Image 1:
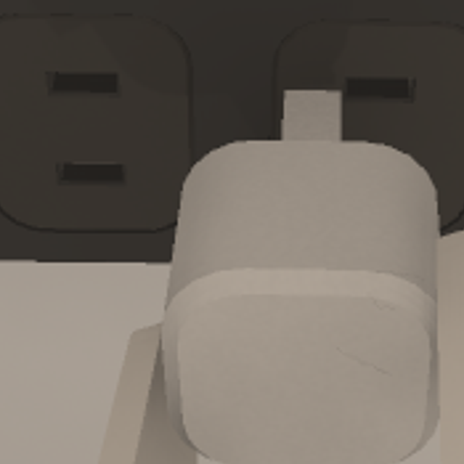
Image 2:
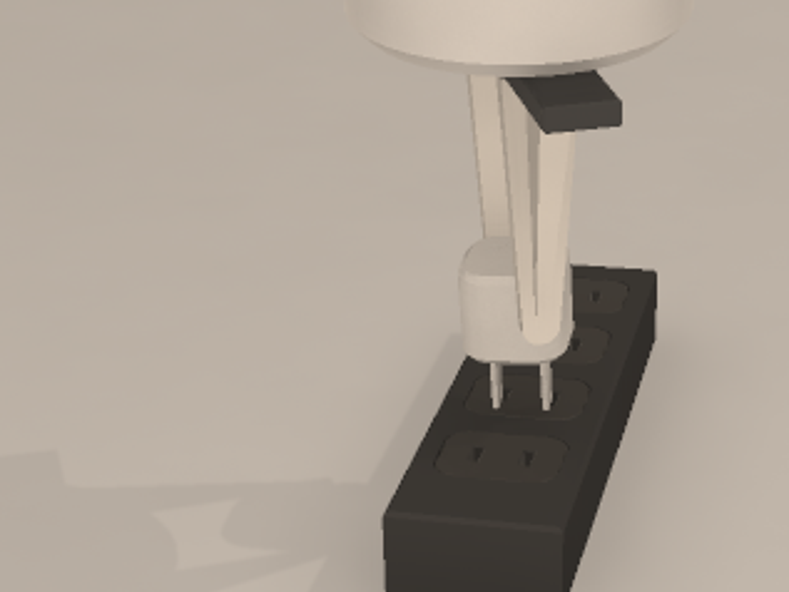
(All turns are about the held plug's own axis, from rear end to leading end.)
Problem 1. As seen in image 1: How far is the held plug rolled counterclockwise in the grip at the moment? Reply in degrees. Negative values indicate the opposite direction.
-24
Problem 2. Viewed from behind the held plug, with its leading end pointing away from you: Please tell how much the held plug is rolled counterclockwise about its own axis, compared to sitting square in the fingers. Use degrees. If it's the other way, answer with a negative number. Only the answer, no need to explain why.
-24
